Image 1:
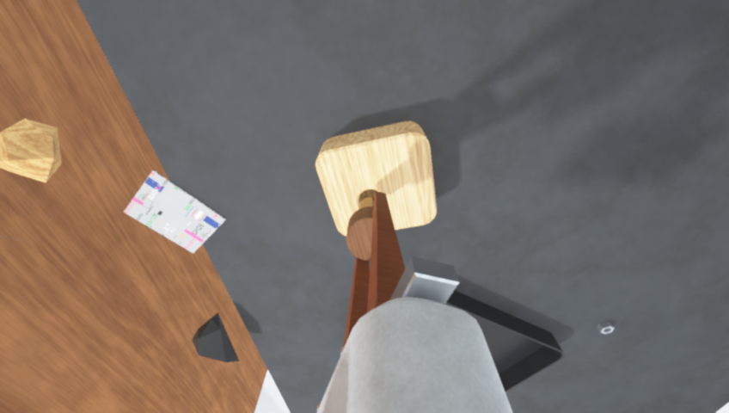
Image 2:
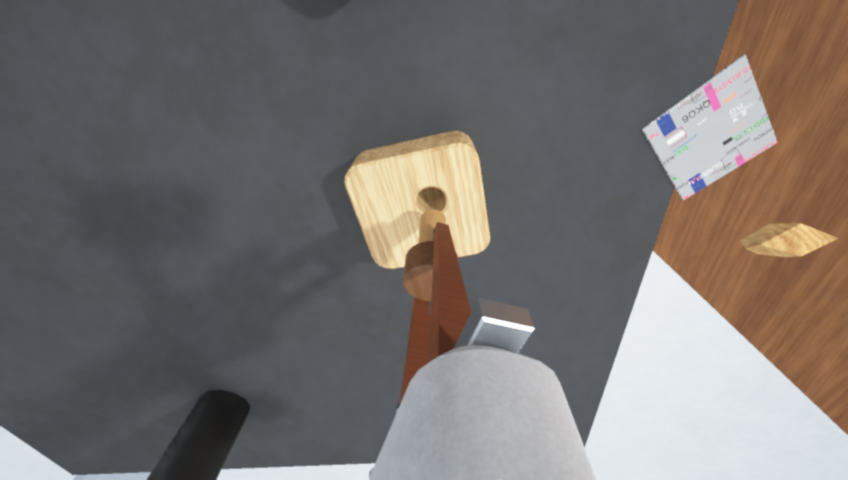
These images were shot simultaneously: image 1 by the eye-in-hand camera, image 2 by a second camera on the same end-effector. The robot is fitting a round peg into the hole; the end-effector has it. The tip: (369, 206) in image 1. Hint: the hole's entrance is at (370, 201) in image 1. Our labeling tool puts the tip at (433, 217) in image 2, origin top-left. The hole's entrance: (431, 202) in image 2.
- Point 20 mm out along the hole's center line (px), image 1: (370, 216)
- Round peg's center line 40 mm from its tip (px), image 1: (370, 233)
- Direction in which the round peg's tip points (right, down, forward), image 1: [-0.02, -0.36, 0.93]
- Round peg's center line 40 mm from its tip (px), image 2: (431, 271)
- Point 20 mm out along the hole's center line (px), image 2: (431, 218)
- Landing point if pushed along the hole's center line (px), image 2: (432, 207)
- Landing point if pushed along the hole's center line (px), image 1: (369, 197)

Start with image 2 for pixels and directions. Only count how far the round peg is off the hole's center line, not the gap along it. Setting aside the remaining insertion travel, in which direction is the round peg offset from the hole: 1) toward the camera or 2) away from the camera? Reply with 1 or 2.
2

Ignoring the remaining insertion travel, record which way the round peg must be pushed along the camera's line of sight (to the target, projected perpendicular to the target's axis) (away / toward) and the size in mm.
Toward, 4 mm

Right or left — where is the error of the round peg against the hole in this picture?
Right

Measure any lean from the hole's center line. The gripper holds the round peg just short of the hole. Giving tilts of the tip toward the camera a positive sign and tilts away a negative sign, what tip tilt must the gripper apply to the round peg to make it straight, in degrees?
-11°

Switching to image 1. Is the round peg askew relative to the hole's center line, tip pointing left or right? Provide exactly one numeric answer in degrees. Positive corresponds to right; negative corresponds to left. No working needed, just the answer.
-1
